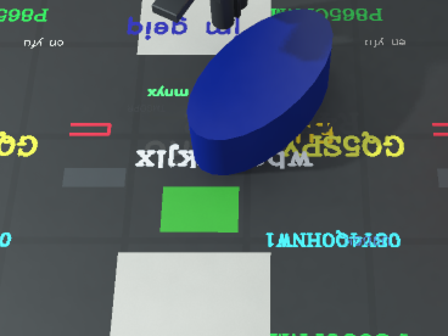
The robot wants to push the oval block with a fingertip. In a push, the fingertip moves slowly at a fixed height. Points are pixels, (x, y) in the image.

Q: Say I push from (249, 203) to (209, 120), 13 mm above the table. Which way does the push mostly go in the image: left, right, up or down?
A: up

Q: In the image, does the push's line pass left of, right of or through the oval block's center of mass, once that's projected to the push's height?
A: Left of it

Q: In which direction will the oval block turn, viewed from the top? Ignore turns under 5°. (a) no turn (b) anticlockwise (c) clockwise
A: c
